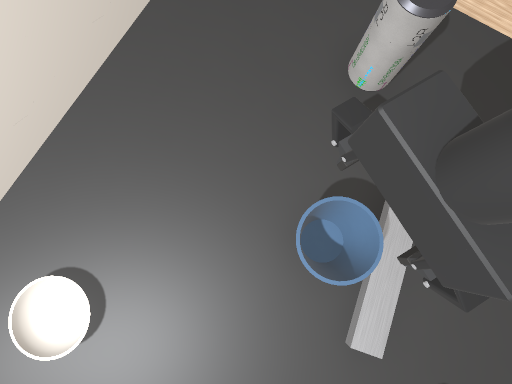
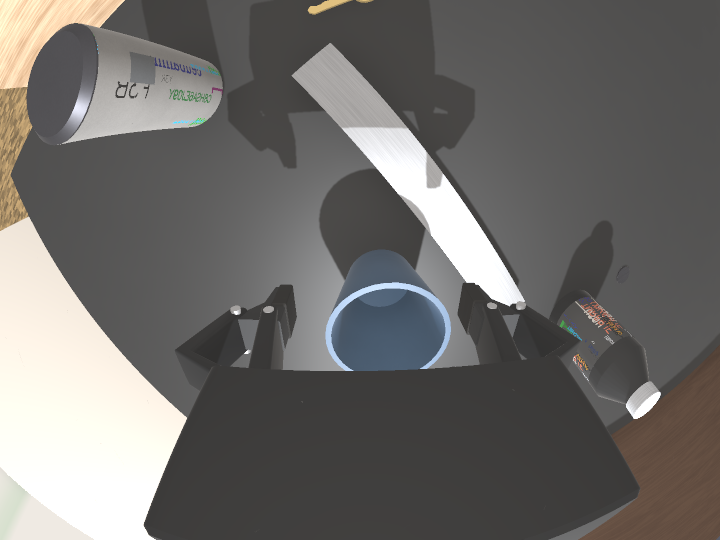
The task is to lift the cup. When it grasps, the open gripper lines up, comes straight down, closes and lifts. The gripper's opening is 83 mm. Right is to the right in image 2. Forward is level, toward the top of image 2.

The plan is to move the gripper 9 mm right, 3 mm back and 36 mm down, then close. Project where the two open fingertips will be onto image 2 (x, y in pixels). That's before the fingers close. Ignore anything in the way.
(320, 274) and (454, 273)

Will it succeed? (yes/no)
no

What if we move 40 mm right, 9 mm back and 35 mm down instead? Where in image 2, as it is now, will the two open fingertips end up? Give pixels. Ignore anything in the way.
(371, 283) and (497, 281)

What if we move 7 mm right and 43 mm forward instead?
(303, 218) and (486, 218)
